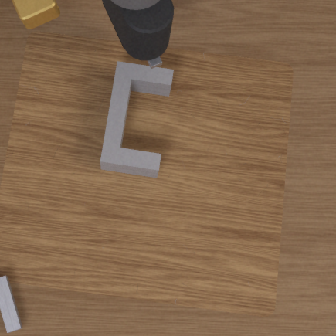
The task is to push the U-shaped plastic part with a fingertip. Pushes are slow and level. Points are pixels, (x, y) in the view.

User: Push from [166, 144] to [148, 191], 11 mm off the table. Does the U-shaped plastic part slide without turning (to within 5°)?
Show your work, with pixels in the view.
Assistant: In the view, it goes mostly down.
The center of mass is at [129, 118].
The push's line passes right of the center of mass.
Pushing down, right of the center of mass, turns it clockwise.
Answer: No
